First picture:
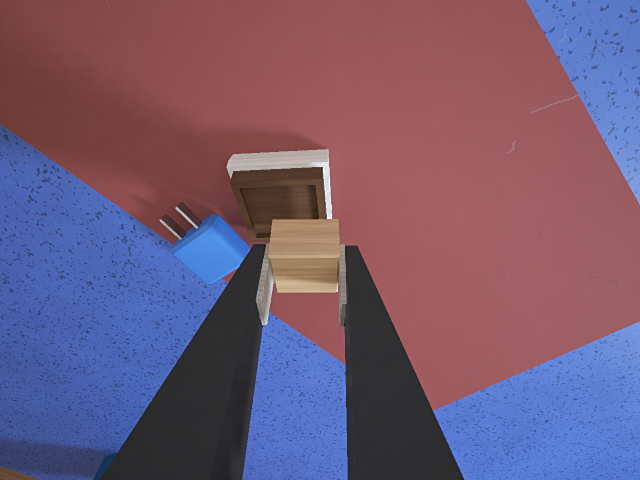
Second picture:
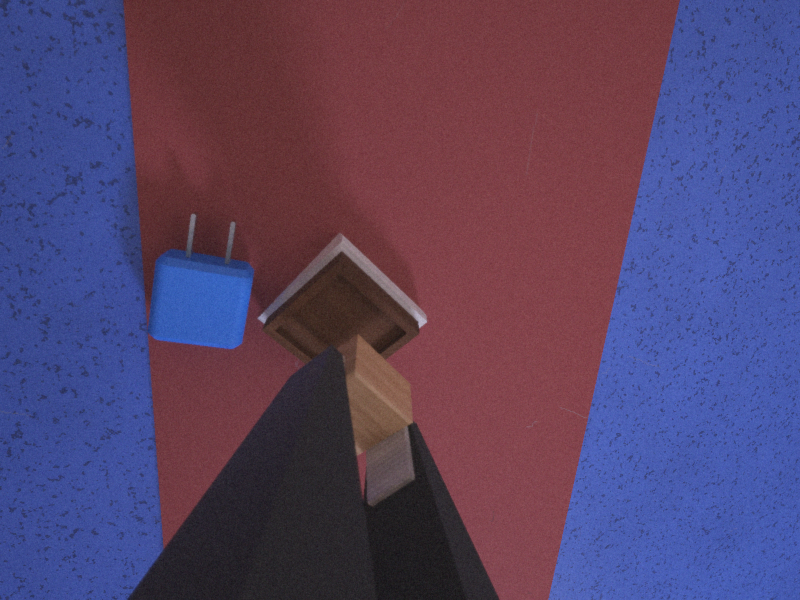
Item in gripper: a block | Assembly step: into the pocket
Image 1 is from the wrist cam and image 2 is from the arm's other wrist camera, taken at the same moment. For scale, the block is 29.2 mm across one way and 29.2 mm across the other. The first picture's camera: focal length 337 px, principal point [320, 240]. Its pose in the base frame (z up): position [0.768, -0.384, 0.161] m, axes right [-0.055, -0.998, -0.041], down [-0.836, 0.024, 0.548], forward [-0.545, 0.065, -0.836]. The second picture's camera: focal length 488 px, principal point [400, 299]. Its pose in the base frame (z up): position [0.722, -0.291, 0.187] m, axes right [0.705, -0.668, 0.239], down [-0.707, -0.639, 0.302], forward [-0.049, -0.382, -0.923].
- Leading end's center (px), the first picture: [306, 238]
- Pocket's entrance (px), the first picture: [283, 213]
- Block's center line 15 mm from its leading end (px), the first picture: [306, 264]
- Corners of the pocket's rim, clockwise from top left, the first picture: [239, 188], [315, 184], [321, 235], [255, 238]
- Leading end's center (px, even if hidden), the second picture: [354, 378]
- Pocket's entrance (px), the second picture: [341, 332]
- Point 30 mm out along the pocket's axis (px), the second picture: [334, 382]
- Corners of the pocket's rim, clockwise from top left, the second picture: [274, 330], [340, 273], [407, 333], [342, 383]
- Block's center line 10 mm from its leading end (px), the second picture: [352, 397]
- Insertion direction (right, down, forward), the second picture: [-0.03, -0.49, 0.87]
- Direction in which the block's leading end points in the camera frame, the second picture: [-0.03, -0.52, 0.85]
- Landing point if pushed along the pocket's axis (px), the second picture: [356, 356]
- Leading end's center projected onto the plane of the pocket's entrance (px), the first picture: [308, 218]
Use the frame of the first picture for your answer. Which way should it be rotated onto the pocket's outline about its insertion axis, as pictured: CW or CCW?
CCW
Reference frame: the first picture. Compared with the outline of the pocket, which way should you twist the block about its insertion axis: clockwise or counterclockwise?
Twist it counterclockwise.
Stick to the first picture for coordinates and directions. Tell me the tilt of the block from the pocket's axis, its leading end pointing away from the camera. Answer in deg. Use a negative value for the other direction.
-1
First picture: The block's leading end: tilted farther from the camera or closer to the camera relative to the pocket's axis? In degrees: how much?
1° closer
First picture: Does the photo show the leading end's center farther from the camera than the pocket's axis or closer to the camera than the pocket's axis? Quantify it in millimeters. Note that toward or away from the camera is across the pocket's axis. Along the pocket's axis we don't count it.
1.7 mm farther
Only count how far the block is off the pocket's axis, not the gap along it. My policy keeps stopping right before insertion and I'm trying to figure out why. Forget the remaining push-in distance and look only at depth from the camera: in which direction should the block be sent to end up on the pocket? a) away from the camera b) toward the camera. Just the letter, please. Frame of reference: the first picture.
b
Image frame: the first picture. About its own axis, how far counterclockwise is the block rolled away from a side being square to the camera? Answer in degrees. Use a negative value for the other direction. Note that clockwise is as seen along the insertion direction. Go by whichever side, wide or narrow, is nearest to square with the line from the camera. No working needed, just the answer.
3
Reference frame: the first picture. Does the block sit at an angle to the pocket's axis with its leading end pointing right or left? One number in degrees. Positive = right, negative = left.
-1
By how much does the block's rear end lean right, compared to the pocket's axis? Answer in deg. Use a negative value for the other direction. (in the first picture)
1
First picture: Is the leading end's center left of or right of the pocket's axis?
Right
